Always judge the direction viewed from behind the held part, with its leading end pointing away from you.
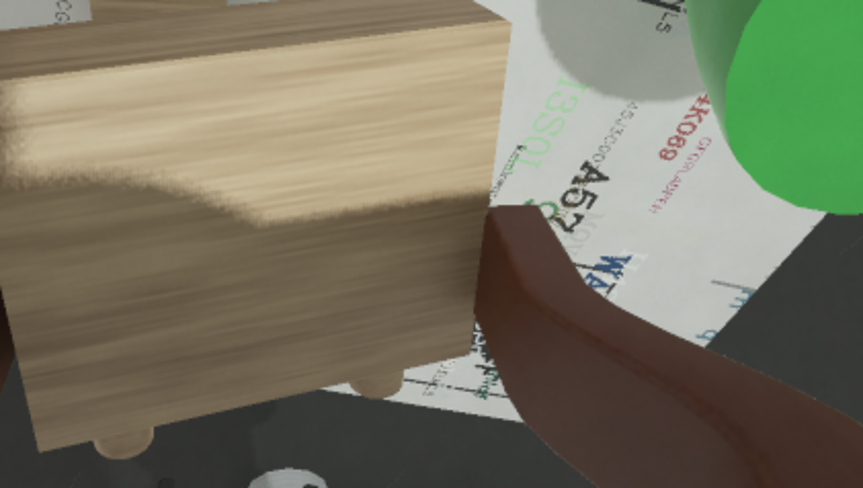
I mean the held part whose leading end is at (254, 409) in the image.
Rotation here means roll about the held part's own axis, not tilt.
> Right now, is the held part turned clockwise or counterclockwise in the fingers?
counterclockwise
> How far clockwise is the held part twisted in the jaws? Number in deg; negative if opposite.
-14
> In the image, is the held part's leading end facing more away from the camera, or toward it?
away
